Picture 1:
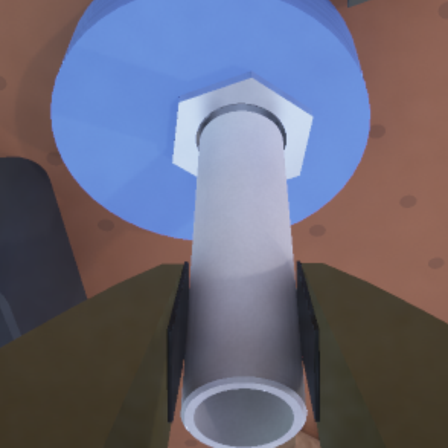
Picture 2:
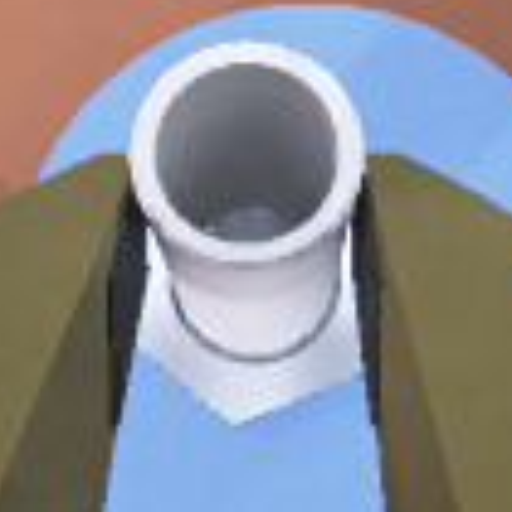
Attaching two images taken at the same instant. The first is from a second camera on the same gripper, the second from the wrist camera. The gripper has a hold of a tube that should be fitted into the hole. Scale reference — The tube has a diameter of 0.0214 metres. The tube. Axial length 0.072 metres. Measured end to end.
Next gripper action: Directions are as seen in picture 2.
It's lined up and straight, so guide it straight in.
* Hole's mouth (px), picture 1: [241, 140]
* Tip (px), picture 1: [241, 144]
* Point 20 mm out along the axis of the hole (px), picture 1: [241, 195]
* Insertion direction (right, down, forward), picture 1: [0.01, -0.51, 0.86]
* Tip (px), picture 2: [255, 271]
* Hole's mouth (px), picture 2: [255, 275]
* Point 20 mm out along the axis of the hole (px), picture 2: [253, 250]
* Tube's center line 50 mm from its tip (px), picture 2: [250, 198]
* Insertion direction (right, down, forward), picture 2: [0.00, 0.36, 0.93]
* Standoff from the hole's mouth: 1 mm
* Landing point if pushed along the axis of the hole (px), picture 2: [255, 273]
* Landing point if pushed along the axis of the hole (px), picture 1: [241, 141]
